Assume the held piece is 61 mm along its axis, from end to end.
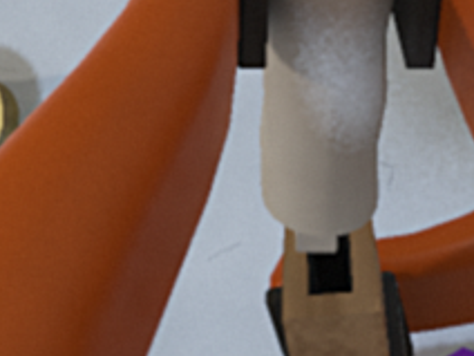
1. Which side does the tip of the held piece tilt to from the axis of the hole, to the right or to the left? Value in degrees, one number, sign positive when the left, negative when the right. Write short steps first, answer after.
Tip at (313, 224)
20 mm back along its center line: (321, 57)
If it were straight, that would be at (283, 56)
The difference has a component of 37.7 px to the right
At about 11.14 px/mm, that's 37.7 / 11.14 = 3.4 mm
Its rear end leans asin(3.4 / 20) = 10° that way, so its tip points to the left
Answer: 10

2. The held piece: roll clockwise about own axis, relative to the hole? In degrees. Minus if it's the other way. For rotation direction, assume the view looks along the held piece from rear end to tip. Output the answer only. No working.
-3

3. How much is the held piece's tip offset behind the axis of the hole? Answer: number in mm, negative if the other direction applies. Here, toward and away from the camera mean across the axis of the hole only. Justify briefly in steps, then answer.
Tip at (313, 224), hole at (329, 262)
Gap along the axis ≈ 6.8 mm
Pushed straight in, it lands at (322, 275)
Its miss has a component of 12.0 px toward the viewer
Scale that way ≈ 7.74 px/mm
Offset = 12.0 / 7.74 = 1.6 mm
Answer: -1.6

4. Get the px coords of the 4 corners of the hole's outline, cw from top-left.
(309, 235), (347, 232), (350, 290), (310, 293)

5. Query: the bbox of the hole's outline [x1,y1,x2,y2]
[309, 232, 350, 293]

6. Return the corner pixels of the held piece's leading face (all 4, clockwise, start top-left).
(292, 197), (329, 197), (335, 253), (296, 253)

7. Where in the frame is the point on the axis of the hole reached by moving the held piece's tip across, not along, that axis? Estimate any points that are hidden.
(320, 211)

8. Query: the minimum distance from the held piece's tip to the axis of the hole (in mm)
1.8
